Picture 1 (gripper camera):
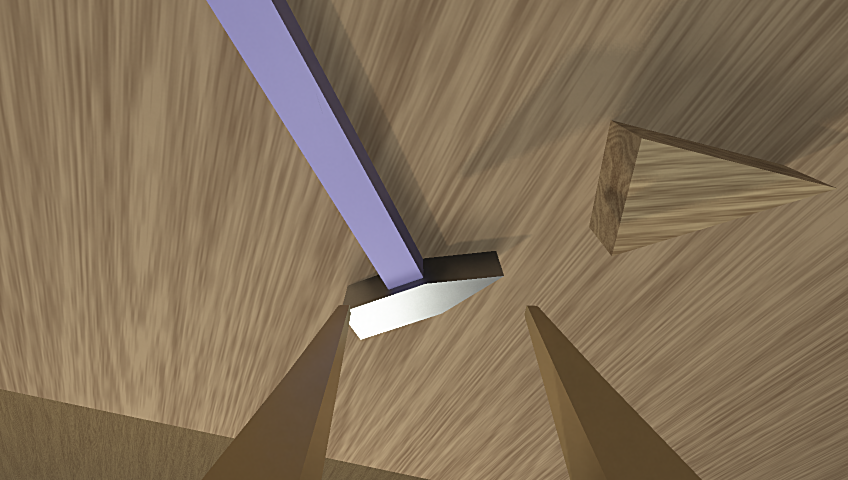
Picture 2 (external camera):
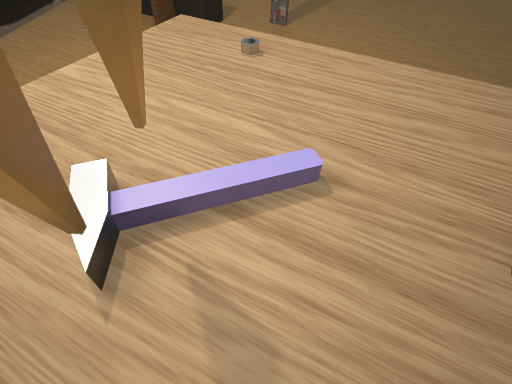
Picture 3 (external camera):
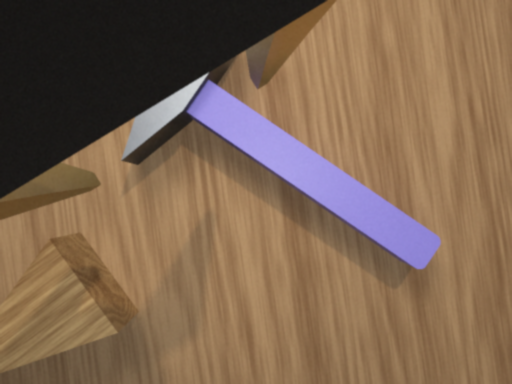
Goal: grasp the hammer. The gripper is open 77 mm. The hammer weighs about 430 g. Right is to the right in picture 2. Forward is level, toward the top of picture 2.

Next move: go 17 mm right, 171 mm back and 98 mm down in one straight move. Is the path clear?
No
